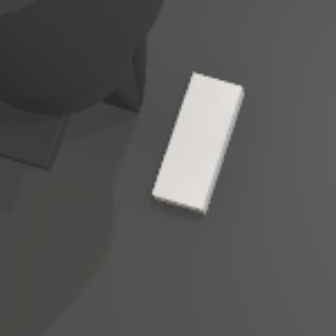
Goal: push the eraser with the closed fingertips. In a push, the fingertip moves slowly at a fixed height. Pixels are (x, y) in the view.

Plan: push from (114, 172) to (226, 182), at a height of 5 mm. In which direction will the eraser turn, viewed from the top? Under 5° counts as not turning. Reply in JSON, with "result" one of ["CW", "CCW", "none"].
{"result": "CCW"}
